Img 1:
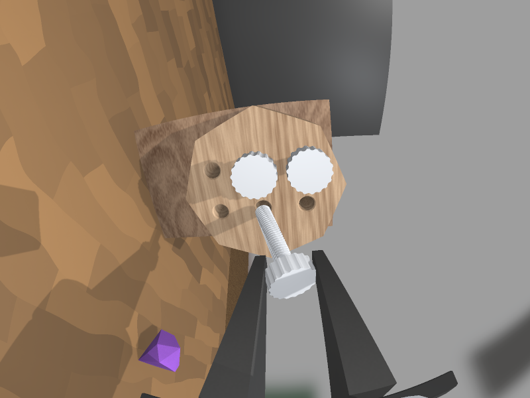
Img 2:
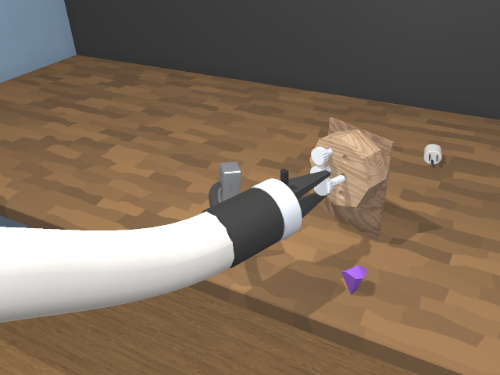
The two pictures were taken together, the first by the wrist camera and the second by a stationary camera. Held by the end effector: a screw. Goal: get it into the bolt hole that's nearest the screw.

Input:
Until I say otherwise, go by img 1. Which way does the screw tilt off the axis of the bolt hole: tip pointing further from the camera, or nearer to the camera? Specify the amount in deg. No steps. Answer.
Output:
9 deg nearer
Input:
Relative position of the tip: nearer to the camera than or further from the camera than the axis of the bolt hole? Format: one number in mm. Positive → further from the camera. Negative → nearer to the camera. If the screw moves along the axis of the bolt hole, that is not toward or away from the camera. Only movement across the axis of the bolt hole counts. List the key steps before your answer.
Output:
Img 1: tip at [262, 211], bolt hole at [262, 208]
Img 2: tip at [341, 178], bolt hole at [343, 177]
Let g be the gap along the axis, d the offset away from img 1's camera, and s the offset to the right in img 1
s ≈ -0.1 mm
In img 1 it looks 1.9 mm out along the axis: 0.45 g + 0.9 d = 1.9
In img 2 it looks 3.0 mm out along the axis: 0.74 g - 0.37 d - 0.57 s = 3.0
Solving: g = 4.0 mm, d = 0.1 mm
So: +0.1
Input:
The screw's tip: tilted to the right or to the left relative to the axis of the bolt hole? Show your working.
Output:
Tip at [262, 211]
50 mm back along its center line: [289, 273]
If it were straight, that would be at [257, 262]
The difference has a component of 34.1 px to the right
At about 2.19 px/mm, that's 34.1 / 2.19 = 15.6 mm
Its rear end leans asin(15.6 / 50) = 18° that way, so its tip points to the left
So: left
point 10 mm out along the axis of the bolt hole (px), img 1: [262, 215]
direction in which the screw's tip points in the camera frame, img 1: [-0.26, -0.55, 0.80]
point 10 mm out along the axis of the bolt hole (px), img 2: [338, 180]
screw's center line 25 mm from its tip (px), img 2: [333, 181]
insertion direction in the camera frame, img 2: [0.77, -0.36, 0.52]
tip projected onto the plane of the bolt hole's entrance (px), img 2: [343, 177]
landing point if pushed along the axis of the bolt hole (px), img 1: [262, 208]
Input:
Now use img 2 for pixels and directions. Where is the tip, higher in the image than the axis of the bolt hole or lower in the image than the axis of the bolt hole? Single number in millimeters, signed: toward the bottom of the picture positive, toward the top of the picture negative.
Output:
+0.1
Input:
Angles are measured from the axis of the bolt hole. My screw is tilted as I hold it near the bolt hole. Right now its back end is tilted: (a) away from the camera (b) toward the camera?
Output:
b
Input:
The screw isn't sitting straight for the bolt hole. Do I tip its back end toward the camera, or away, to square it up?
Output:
Away
